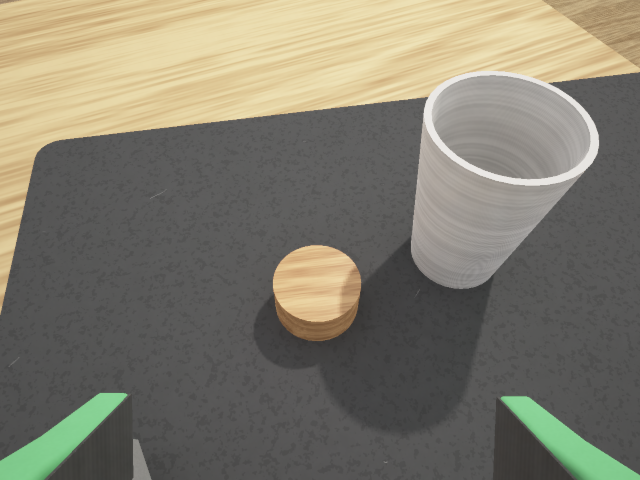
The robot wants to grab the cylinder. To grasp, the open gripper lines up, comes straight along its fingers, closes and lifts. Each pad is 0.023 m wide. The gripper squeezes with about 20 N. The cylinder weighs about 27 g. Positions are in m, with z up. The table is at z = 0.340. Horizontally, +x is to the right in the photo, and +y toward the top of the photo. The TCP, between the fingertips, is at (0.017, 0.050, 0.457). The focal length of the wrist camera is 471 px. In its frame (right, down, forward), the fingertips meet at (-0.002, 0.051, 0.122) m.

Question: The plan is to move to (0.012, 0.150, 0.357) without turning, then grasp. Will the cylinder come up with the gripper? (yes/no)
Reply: yes

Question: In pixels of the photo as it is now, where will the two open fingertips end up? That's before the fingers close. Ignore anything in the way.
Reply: (219, 289) and (388, 291)

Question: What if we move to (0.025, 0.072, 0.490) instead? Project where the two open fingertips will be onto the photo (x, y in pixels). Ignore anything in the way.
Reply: (142, 301) and (548, 306)

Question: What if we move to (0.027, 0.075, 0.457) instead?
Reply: (184, 345) and (507, 348)

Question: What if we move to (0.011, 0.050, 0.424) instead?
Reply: (145, 461) and (441, 463)
